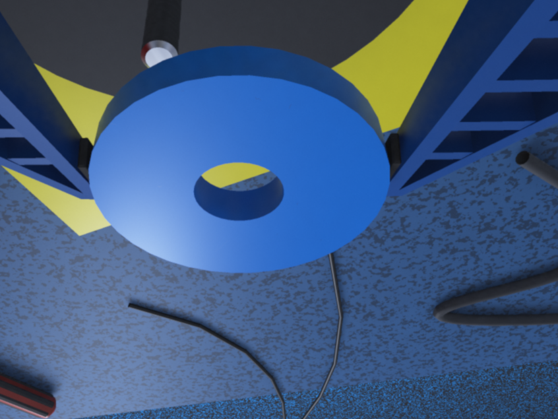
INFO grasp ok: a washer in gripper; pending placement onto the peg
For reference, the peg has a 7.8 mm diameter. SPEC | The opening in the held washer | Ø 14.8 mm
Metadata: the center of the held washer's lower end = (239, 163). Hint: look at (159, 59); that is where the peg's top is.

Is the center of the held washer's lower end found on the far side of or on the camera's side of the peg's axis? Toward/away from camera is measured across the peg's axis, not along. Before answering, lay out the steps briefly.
Leading end at (239, 163), peg at (159, 59)
Gap along the axis ≈ 31.8 mm
Pushed straight on, it lands at (234, 54)
Its miss has a component of 7.9 px towards the camera
Scale that way ≈ 4.04 px/mm
Offset = 7.9 / 4.04 = 2.0 mm
Answer: Camera's side

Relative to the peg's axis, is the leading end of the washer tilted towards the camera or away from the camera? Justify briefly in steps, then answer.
Leading end at (239, 163)
10 mm back along its center line: (238, 208)
If it were straight, that would be at (241, 207)
The difference has a component of 1.5 px away from the camera
At about 4.08 px/mm, that's 1.5 / 4.08 = 0.4 mm
Its rear end leans asin(0.4 / 10) = 2° that way, so its leading end points towards the camera
Answer: Towards

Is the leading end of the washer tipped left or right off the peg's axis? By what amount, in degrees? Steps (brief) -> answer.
Leading end at (239, 163)
10 mm back along its center line: (238, 208)
If it were straight, that would be at (241, 207)
The difference has a component of 2.2 px left
At about 6.22 px/mm, that's 2.2 / 6.22 = 0.4 mm
Its rear end leans asin(0.4 / 10) = 2° that way, so its leading end points right
Answer: Right, 2°

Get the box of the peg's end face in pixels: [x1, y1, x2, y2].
[145, 47, 172, 70]

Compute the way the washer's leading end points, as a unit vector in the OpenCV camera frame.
[0.01, -0.77, 0.64]

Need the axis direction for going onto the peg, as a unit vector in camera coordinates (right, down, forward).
[-0.02, -0.75, 0.67]
